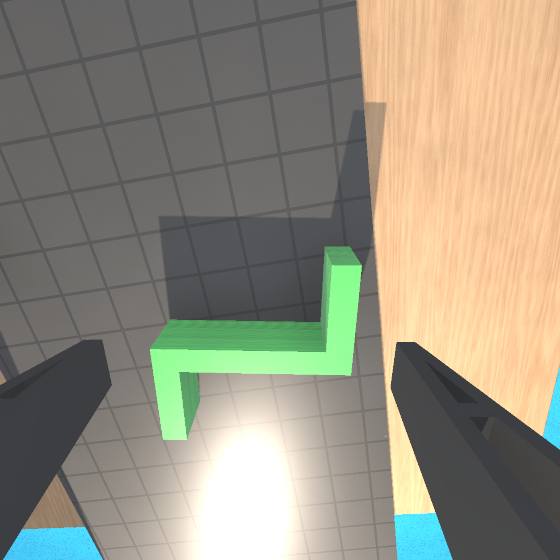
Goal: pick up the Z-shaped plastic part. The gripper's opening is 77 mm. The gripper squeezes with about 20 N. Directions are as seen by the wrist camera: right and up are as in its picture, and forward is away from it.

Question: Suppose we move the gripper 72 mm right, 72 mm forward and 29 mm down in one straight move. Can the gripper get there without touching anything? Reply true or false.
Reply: true
